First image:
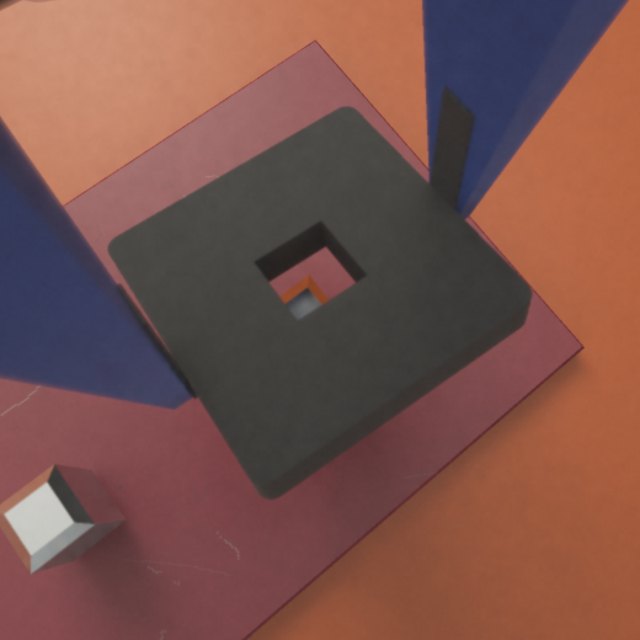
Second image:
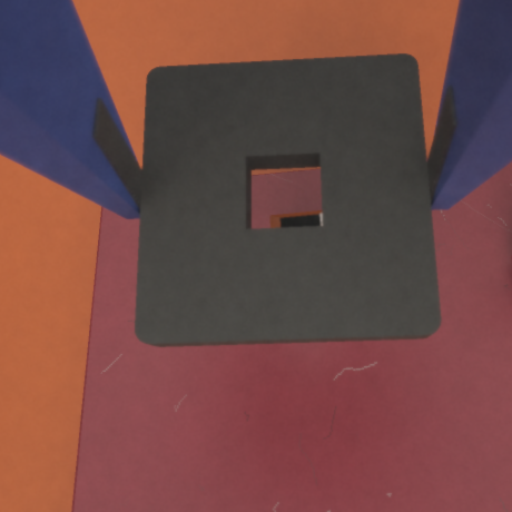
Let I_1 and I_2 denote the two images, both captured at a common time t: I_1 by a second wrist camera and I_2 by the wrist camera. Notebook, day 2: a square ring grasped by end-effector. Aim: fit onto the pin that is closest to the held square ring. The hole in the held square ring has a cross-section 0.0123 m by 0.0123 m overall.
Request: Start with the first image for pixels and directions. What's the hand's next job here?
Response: Tilt the square ring's rear end 9° right and 15° down in the image, pivoting on its lower end. Turn it 4° counterclockwise, as seen from its rear end. Move the square ring 1 mm left and 1 mm down in the image. Then guide it straight on.

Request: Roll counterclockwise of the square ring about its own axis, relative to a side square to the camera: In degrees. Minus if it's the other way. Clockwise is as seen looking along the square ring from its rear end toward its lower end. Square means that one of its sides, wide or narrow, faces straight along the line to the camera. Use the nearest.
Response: 23
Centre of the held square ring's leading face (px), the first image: (315,293)
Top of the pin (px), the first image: (303,317)
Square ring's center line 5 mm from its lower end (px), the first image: (311,277)
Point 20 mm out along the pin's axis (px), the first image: (308,287)
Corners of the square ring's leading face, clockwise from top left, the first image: (117,268), (352,131), (533,320), (266,507)
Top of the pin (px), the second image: (301,233)
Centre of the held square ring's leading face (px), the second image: (286,202)
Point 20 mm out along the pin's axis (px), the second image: (295,171)
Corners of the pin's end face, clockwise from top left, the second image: (279,217), (319,213), (324,249), (282,253)
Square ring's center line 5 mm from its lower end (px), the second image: (284,194)
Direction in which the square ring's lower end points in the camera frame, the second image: [0.07, 0.33, 0.94]
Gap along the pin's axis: 11 mm
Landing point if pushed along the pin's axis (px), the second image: (290,235)
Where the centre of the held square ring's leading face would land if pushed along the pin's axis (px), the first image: (312,309)
